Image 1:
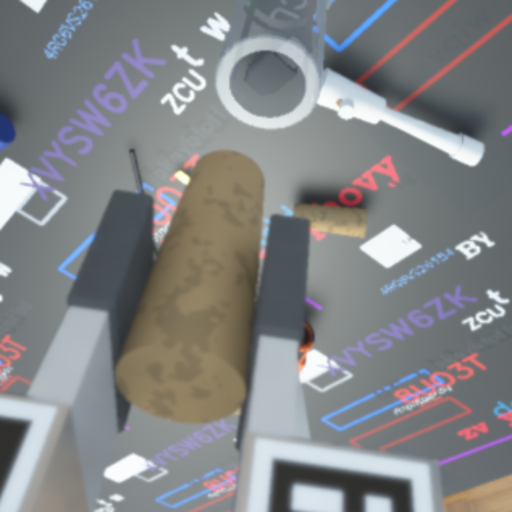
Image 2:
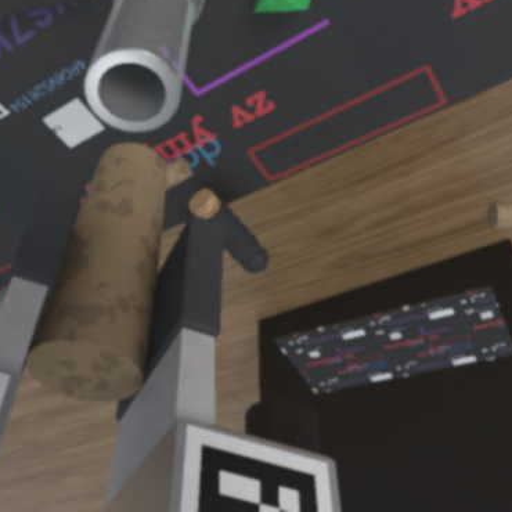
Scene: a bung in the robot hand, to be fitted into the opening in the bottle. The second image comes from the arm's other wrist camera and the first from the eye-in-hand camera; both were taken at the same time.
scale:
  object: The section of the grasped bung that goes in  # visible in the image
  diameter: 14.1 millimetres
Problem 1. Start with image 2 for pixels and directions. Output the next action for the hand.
Swing the bung's tail end 3° towards the camera, pivoting on its tip. Move the bung 4 mm left and 2 mm away from the camera. Then guide it straight in.
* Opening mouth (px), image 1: x=267, y=85
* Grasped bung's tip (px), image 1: x=228, y=180
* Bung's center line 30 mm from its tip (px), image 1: x=194, y=325
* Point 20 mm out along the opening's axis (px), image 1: x=255, y=148
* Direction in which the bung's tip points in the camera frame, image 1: [0.09, -0.61, 0.78]
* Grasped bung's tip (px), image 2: x=133, y=169
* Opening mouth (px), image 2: x=131, y=93
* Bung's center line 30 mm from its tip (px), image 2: x=98, y=314
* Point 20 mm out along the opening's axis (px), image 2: x=115, y=151
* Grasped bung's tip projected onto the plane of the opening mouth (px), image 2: x=151, y=89
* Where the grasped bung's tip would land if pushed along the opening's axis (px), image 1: x=247, y=93
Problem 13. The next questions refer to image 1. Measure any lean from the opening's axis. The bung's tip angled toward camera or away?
away
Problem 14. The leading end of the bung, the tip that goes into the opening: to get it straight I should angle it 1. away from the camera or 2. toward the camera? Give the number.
2
